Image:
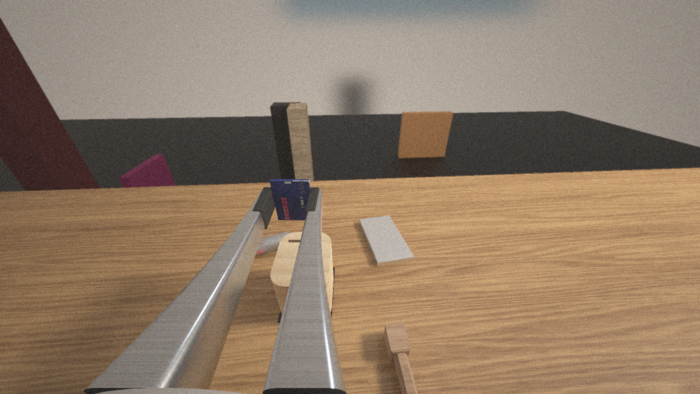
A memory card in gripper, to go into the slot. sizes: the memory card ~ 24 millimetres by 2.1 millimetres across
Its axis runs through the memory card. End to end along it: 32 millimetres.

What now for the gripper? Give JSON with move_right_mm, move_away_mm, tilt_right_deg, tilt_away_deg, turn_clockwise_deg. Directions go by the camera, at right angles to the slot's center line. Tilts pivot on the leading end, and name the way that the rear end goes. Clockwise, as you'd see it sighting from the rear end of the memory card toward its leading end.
{"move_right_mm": 3.5, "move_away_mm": -4.4, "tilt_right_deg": 0, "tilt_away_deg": 0, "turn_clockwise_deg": 0}
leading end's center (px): [295, 219]
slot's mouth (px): [304, 241]
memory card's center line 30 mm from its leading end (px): [289, 182]
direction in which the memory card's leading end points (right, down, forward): [0.00, 0.81, 0.59]
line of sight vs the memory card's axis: 49.9°
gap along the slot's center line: 17.8 mm
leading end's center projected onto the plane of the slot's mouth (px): [299, 237]
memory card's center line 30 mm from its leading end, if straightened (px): [289, 182]
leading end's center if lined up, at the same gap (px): [301, 222]
